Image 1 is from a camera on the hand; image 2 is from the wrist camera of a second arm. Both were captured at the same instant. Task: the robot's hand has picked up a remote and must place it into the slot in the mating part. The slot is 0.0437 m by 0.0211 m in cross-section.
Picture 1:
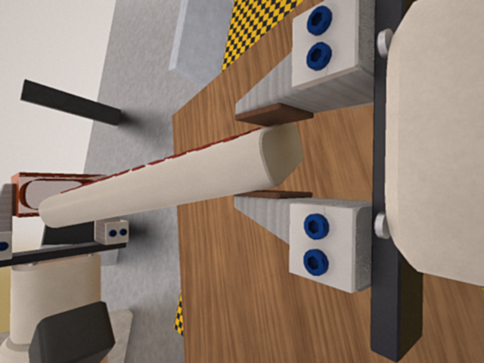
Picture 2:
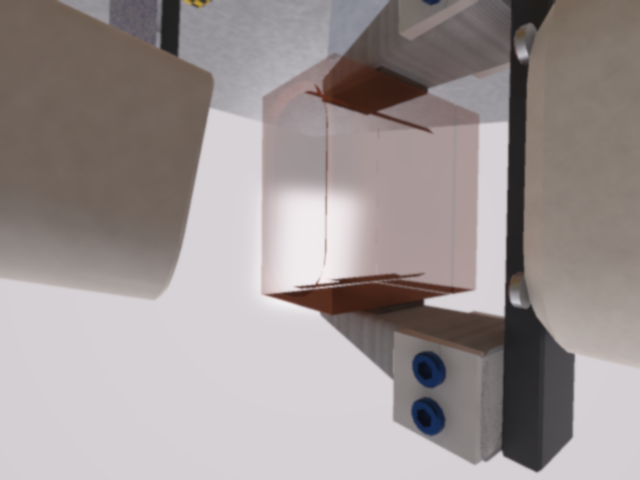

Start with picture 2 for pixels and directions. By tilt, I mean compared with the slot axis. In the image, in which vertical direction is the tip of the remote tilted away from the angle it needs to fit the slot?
Down

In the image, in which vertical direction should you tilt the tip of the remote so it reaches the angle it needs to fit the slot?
Up

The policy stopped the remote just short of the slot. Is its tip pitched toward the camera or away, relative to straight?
Its tip is pitched toward the camera.

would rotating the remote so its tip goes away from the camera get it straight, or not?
yes

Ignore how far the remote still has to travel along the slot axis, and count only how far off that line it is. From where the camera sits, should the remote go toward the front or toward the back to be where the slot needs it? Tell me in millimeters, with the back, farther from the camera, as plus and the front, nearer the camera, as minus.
+6 mm

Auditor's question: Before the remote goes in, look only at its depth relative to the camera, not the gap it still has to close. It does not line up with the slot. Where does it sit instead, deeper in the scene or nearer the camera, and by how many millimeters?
Nearer the camera, 6 mm

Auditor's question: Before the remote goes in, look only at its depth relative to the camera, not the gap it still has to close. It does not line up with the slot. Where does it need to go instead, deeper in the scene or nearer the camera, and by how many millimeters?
Deeper in the scene, 6 mm
